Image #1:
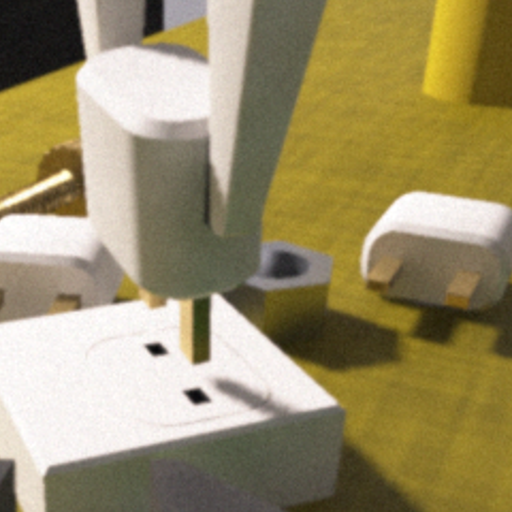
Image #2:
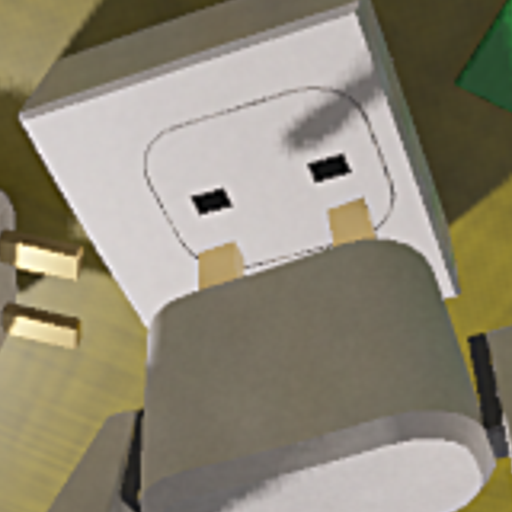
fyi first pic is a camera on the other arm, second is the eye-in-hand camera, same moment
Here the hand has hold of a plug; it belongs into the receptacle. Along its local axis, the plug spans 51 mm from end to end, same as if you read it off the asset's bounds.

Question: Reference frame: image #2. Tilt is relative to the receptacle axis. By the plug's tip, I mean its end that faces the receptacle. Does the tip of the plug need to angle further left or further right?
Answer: Further right
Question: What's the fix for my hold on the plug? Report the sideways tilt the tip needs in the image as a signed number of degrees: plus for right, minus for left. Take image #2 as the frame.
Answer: 7°
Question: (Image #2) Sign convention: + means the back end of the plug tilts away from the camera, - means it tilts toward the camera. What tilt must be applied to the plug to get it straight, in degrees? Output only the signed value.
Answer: -2
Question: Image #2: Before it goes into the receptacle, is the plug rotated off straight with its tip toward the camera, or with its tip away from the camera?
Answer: It's rotated with its tip toward the camera.
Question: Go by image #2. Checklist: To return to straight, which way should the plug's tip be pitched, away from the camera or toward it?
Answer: The tip should be pitched 2° away from the camera.
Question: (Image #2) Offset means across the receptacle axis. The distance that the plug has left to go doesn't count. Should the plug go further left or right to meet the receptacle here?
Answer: left
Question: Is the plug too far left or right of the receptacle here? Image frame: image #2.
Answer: right
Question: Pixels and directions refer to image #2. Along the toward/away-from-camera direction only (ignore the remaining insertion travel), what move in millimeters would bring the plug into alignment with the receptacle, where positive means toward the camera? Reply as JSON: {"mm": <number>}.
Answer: {"mm": 0.7}
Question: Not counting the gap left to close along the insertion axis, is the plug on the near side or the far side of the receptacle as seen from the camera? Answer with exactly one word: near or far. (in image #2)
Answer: far
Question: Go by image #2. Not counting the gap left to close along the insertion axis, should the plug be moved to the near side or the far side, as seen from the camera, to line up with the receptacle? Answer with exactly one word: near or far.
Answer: near
